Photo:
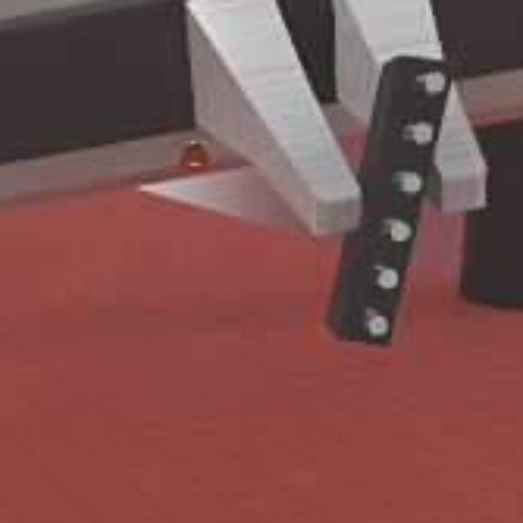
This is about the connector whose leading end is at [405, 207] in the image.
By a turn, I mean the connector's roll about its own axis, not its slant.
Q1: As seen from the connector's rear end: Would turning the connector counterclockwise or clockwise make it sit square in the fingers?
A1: Clockwise
